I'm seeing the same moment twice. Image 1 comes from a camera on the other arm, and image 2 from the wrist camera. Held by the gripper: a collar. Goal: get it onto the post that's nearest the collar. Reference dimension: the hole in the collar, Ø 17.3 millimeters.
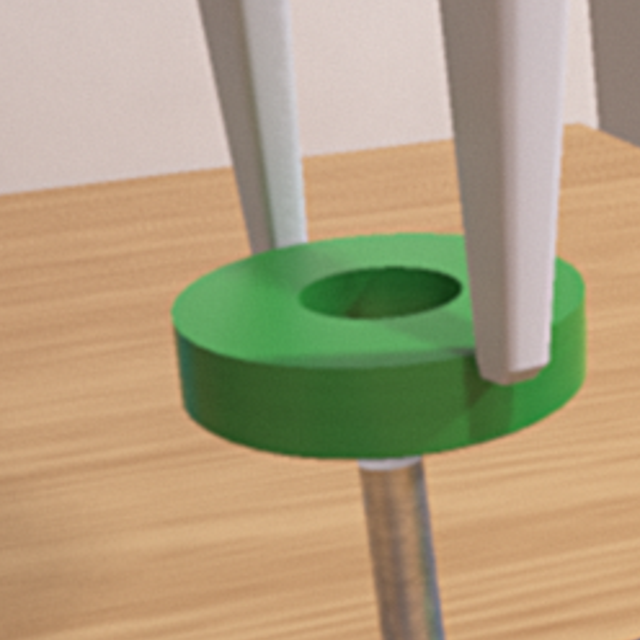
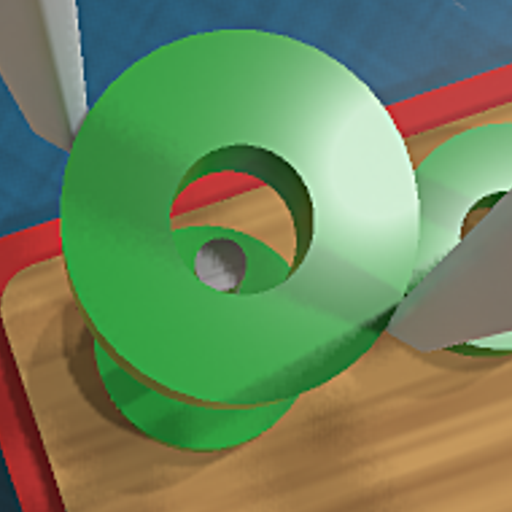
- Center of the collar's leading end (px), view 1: (386, 375)
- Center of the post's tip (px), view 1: (390, 457)
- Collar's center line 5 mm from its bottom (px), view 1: (383, 332)
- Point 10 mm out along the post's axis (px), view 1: (379, 370)
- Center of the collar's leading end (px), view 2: (229, 241)
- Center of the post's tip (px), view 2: (221, 264)
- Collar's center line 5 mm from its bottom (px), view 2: (236, 230)
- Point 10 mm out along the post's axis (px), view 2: (225, 242)
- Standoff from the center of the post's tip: 9 mm
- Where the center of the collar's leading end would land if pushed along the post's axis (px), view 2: (225, 261)
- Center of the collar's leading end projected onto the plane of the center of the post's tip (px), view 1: (396, 456)
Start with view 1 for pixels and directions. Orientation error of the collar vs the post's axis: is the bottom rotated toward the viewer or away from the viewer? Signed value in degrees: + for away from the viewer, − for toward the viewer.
5
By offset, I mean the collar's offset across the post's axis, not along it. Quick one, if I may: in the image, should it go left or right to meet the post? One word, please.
left
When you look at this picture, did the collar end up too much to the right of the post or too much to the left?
right
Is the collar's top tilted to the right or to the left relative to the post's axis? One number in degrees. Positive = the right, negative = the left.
3
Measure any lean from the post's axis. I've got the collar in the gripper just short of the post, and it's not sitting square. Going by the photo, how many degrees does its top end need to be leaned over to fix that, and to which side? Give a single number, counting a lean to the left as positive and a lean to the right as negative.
3°
